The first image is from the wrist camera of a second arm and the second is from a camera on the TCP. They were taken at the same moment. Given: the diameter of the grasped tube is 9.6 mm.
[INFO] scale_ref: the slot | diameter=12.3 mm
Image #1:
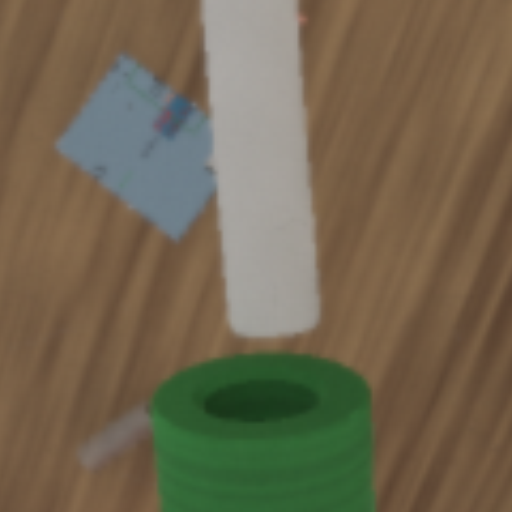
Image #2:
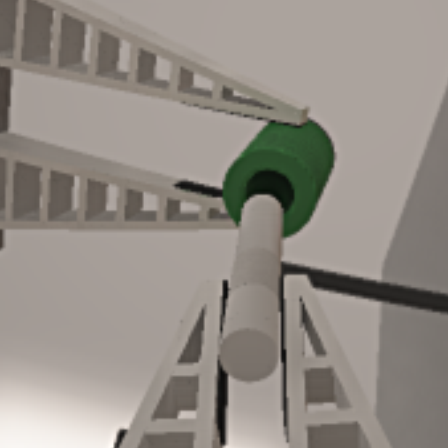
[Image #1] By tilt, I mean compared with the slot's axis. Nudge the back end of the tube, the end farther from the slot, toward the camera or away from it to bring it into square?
Toward the camera

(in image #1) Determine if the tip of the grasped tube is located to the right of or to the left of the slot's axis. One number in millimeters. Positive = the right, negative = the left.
2

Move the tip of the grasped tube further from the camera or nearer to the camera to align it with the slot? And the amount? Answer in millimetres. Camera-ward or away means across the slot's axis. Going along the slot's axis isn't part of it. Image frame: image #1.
0 mm

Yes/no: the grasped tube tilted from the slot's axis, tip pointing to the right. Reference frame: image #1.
yes

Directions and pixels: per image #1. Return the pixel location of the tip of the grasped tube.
(275, 327)

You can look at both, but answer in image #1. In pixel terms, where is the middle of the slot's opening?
(260, 392)

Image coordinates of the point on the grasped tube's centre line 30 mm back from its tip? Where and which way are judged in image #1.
(252, 39)

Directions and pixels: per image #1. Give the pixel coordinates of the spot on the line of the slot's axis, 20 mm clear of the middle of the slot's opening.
(250, 212)

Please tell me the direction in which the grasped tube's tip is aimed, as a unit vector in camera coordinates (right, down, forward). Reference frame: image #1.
[0.07, 0.99, 0.13]

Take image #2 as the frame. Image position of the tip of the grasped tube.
(262, 212)

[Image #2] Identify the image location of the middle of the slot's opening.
(268, 195)

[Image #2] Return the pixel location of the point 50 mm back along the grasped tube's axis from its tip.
(254, 294)

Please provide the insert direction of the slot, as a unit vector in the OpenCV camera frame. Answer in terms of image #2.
[0.14, -0.15, 0.98]

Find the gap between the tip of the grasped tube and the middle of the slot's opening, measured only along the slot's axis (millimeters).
7 mm

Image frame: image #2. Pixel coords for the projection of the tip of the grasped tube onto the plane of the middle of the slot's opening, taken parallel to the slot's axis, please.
(268, 202)

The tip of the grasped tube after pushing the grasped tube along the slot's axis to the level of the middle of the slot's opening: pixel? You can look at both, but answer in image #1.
(279, 391)
